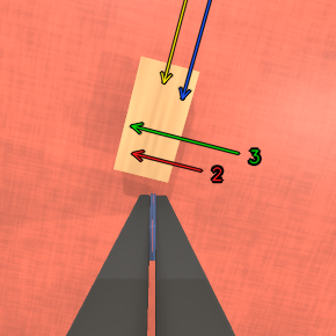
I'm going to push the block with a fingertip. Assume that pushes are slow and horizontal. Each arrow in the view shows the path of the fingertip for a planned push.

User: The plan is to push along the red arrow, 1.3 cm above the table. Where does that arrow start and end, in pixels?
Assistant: From (201, 170) to (133, 153)

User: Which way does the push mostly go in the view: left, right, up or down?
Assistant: left

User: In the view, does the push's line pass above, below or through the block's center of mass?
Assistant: Below it

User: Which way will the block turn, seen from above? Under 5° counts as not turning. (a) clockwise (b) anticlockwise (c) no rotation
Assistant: a
